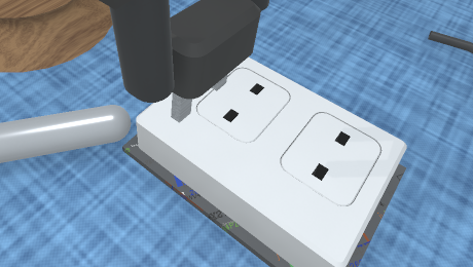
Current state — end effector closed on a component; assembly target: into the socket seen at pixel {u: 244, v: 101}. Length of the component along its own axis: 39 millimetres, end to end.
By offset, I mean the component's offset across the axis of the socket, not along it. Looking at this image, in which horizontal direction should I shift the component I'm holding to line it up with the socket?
To the right.

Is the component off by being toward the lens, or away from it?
Toward the lens, 31.2 mm.

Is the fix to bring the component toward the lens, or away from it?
Away from the lens, 31.2 mm.

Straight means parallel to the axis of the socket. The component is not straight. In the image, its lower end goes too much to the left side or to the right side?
left

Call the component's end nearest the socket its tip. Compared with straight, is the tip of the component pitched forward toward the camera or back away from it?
The tip is pitched forward toward the camera.

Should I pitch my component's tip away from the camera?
Yes.

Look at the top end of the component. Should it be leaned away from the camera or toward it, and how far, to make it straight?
Toward the camera, 4 degrees
